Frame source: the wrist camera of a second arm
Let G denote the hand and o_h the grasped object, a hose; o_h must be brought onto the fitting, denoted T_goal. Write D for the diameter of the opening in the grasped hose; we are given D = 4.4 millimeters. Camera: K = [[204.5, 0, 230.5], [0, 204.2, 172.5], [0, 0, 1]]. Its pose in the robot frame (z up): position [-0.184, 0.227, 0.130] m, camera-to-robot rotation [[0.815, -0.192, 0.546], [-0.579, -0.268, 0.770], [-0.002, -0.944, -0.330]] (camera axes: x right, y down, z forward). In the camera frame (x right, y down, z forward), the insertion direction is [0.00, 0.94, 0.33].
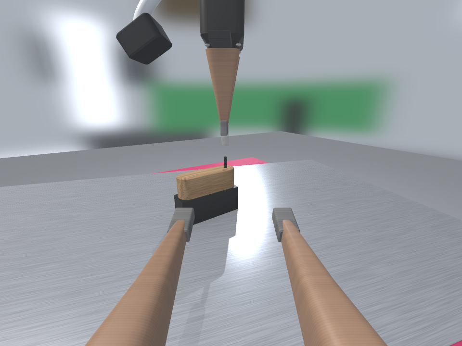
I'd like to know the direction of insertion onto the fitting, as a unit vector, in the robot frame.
[0.00, 0.00, -1.00]
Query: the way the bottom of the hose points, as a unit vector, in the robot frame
[0.01, 0.00, -1.00]
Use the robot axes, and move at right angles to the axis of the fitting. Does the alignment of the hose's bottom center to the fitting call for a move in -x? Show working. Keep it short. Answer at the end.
Move right ≈ 0.0 mm, along [0.83, -0.56, 0.00]
Move away from the camera ≈ -15.8 mm, along [0.56, 0.83, 0.00]
x: 0.0 × 0.83 + -15.8 × 0.56 = -8.8 mm
Answer: yes
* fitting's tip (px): (225, 156)
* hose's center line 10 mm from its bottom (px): (225, 137)
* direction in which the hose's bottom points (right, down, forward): [0.01, 0.94, 0.33]
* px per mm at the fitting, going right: 0.8
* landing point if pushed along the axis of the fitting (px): (225, 153)
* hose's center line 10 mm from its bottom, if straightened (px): (225, 137)
